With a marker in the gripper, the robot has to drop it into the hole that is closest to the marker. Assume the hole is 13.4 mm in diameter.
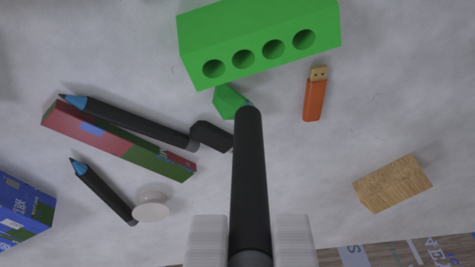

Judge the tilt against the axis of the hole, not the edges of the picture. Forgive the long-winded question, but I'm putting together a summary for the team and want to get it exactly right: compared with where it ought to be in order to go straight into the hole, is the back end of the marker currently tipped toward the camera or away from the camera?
Toward
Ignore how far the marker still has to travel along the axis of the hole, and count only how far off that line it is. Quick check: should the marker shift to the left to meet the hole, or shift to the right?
It should shift to the right.
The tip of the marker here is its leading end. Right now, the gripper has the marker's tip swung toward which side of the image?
Right
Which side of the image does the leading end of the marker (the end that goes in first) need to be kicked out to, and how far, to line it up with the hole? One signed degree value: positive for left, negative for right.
6°
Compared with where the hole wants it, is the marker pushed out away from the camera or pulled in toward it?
Pulled in
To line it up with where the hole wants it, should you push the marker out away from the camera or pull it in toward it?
Push out
